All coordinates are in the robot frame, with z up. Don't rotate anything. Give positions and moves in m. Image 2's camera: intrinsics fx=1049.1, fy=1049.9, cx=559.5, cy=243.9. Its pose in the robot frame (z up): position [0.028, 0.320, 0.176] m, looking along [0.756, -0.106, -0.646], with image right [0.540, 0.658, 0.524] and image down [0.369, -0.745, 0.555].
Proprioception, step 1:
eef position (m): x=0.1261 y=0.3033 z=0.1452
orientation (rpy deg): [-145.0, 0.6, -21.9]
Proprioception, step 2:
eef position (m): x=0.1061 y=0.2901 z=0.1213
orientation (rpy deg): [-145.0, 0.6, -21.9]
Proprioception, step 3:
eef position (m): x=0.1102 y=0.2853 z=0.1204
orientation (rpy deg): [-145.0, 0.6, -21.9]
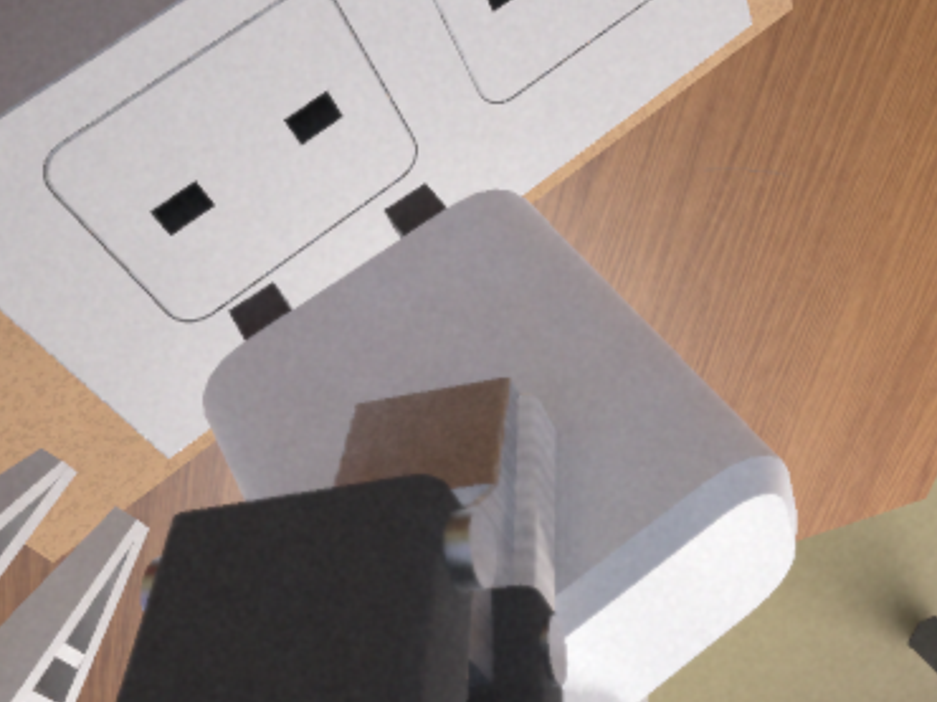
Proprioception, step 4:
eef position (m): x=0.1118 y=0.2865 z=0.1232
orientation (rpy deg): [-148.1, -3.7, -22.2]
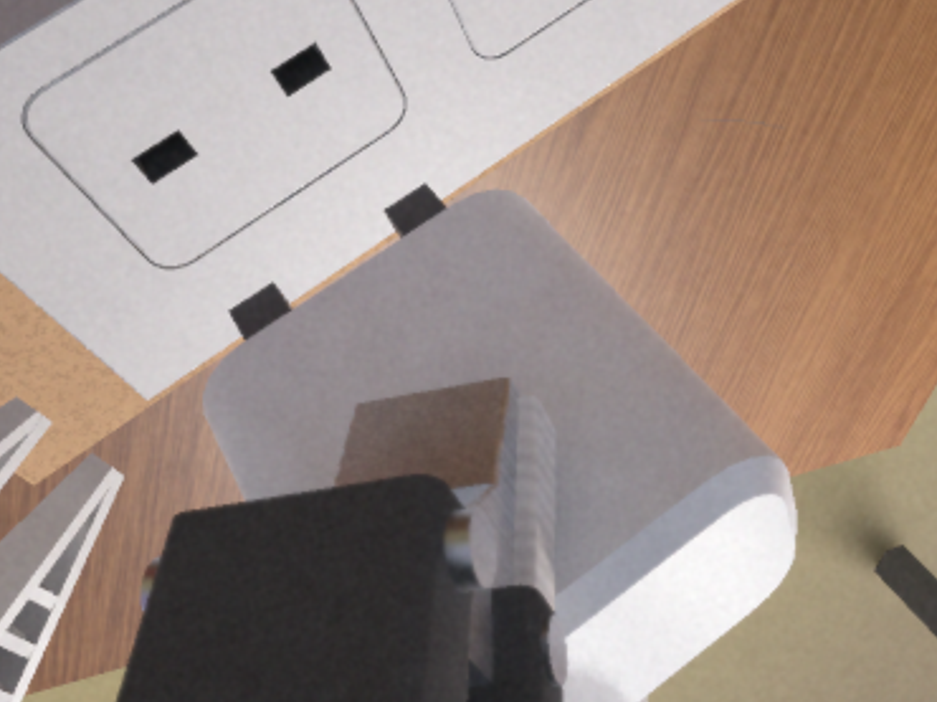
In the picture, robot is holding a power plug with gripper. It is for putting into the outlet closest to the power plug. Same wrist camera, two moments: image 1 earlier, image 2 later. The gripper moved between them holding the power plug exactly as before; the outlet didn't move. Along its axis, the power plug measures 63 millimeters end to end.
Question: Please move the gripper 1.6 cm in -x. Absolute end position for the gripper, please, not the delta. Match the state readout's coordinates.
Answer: x=0.0958 y=0.2865 z=0.1232

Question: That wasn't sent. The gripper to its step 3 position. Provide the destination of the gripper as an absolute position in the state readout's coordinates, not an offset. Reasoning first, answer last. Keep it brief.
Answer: Now at x=0.1118 y=0.2865 z=0.1232
Move by x=-0.0016 y=-0.0012 z=-0.0028
x: 0.1118 - 0.0016 = 0.1102
y: 0.2865 - 0.0012 = 0.2853
z: 0.1232 - 0.0028 = 0.1204
=> x=0.1102 y=0.2853 z=0.1204
